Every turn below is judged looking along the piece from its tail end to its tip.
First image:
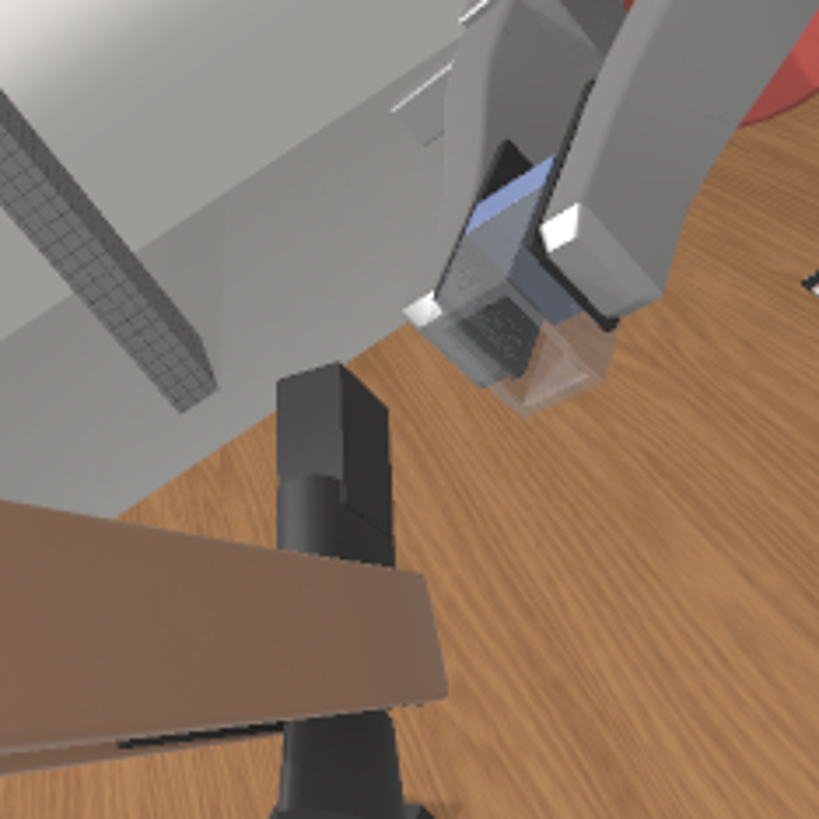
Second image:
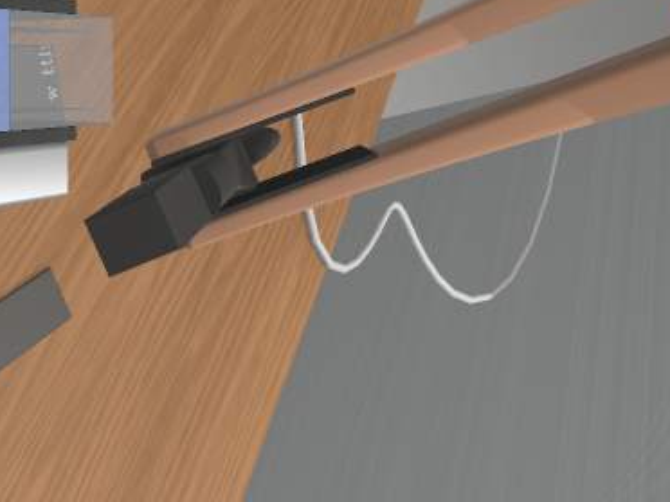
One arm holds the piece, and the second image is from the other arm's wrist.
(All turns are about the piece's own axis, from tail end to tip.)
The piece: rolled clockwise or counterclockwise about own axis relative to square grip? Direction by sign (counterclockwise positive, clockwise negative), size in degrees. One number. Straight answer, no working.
-4
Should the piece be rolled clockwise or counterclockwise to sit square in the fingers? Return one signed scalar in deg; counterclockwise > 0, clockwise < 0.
+4
